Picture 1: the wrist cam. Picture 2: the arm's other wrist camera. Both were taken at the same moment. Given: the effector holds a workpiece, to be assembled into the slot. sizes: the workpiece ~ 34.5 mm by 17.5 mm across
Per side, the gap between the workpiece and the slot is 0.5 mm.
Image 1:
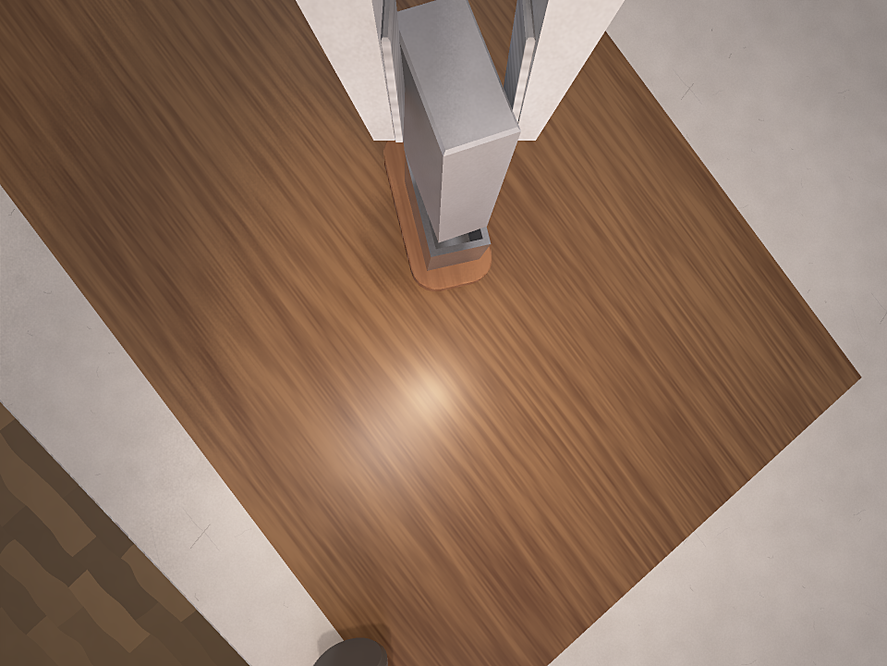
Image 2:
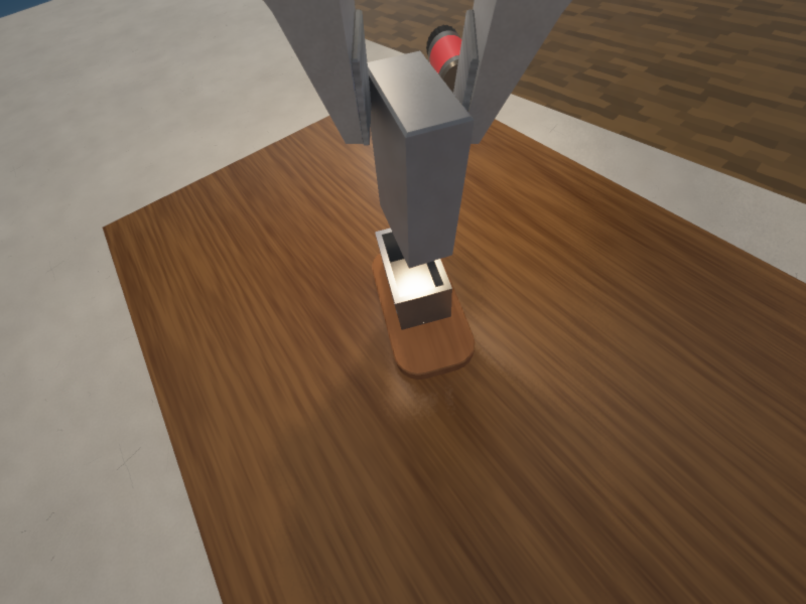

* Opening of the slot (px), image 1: [448, 198]
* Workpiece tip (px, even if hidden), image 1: [445, 189]
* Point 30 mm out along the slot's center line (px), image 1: [459, 160]
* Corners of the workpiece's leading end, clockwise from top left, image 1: [407, 153], [450, 140], [483, 225], [439, 240]
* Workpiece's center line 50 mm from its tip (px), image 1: [453, 83]
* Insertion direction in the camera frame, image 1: [-0.10, 0.07, 0.99]
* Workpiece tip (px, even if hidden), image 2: [414, 229]
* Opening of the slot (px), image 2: [410, 258]
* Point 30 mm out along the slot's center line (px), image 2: [403, 204]
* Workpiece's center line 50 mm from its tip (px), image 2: [414, 103]
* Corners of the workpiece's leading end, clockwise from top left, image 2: [382, 206], [418, 196], [449, 255], [410, 267]
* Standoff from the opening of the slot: 14.2 mm
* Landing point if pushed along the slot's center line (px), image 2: [416, 253]
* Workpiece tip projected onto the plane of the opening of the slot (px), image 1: [441, 205]

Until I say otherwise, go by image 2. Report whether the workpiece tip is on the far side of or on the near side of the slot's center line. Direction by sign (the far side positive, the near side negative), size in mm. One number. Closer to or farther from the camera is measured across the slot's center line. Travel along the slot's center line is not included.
2.4

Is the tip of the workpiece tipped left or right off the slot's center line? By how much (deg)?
Left, 4.0 degrees

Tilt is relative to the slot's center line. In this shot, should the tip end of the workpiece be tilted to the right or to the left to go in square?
It should be tilted to the right.

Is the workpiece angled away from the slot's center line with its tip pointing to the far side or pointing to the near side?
Far side

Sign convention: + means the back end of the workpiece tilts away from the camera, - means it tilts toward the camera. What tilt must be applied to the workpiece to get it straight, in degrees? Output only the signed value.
+3.1

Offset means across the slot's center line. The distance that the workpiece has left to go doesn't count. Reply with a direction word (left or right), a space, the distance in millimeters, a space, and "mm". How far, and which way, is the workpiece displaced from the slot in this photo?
right 2.9 mm

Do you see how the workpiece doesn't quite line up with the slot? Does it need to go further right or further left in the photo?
It needs to go further left.

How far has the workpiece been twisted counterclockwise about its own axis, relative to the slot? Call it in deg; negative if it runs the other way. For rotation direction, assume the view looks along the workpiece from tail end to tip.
5.7

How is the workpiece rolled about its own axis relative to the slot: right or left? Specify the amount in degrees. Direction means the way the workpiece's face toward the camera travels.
Right, 5.7 degrees

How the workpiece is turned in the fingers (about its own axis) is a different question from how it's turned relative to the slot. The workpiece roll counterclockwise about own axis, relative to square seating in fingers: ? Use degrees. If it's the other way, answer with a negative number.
19.9
